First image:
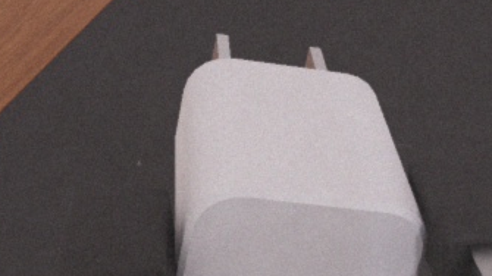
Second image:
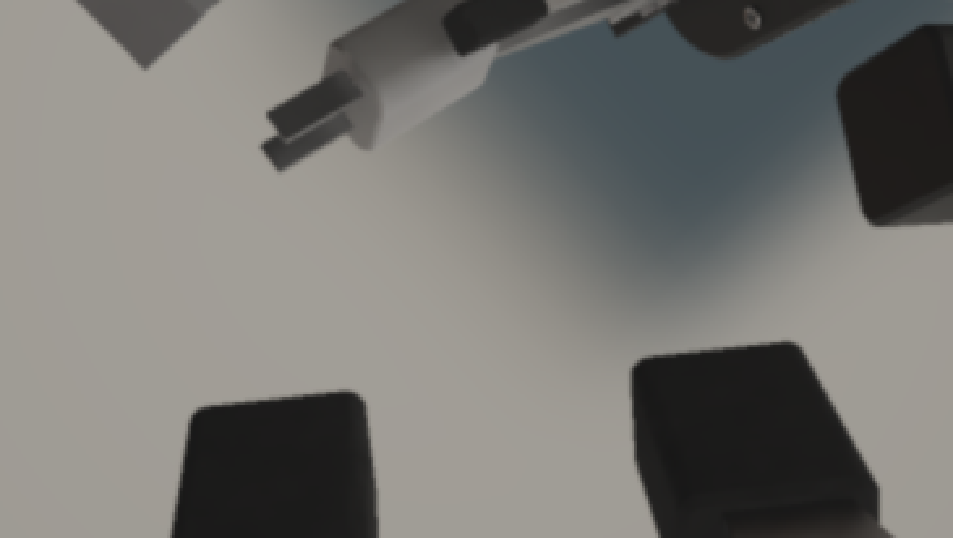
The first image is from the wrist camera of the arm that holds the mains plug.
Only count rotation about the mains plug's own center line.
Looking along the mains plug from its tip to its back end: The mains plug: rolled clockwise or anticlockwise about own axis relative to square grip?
Anticlockwise

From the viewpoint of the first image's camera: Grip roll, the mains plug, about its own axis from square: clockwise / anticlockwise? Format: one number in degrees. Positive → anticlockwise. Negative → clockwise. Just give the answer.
-16
